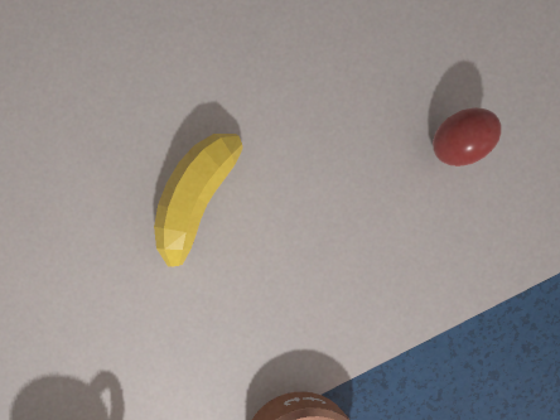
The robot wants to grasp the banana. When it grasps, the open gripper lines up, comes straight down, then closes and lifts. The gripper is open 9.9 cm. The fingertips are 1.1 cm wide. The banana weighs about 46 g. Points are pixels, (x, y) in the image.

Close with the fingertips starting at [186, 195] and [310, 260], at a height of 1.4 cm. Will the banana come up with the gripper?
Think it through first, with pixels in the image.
Way in: a finger hits the banana at [187, 192].
Answer: No
